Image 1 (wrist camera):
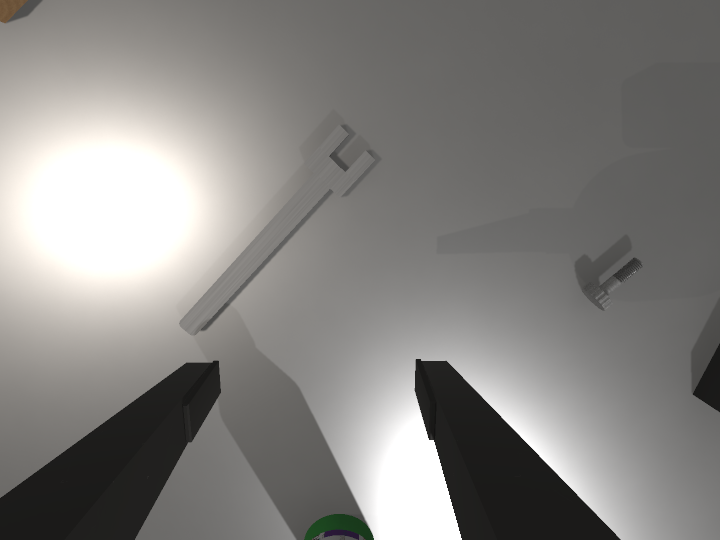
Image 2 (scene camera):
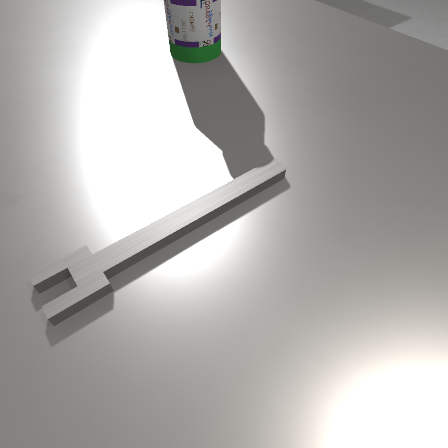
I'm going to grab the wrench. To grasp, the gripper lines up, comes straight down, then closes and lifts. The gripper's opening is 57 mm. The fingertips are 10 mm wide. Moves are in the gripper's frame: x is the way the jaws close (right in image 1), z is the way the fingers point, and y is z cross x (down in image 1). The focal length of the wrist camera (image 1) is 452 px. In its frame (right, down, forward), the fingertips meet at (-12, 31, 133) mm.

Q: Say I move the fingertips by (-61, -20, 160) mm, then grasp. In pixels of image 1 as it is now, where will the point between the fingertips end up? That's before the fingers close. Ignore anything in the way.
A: (237, 233)

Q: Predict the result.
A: A finger hits the wrench on the way in.

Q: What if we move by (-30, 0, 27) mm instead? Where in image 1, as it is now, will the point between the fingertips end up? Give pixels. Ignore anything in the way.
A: (239, 342)

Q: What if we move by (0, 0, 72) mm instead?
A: (329, 304)

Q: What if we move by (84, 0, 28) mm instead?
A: (558, 339)

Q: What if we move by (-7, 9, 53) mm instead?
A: (309, 338)
